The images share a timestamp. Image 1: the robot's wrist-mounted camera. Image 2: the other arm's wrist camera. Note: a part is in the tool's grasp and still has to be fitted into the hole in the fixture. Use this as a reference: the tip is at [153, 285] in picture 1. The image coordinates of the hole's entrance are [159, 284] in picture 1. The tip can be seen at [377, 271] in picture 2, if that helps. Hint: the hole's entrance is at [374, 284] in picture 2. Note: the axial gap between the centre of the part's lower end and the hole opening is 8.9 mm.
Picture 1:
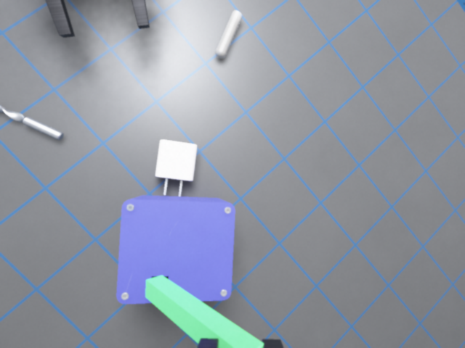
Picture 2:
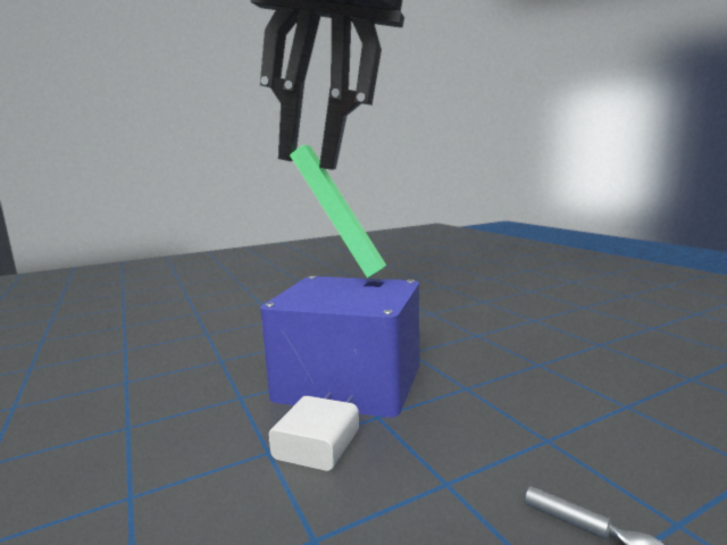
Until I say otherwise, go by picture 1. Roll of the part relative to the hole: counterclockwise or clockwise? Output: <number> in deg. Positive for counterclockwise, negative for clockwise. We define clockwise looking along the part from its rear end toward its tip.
3
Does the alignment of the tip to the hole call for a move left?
no
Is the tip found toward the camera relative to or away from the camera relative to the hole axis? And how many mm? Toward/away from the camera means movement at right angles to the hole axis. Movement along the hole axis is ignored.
toward, 2.1 mm
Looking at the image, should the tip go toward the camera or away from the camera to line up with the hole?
away
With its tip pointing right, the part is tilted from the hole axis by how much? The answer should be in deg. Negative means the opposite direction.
-32
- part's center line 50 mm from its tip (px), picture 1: [199, 320]
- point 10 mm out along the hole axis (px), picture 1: [158, 290]
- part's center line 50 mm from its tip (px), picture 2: [333, 202]
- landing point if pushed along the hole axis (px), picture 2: [377, 285]
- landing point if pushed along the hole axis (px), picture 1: [155, 280]
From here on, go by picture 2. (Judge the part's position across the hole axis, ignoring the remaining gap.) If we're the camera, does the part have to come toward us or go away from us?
away from us
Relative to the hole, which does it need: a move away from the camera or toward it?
away
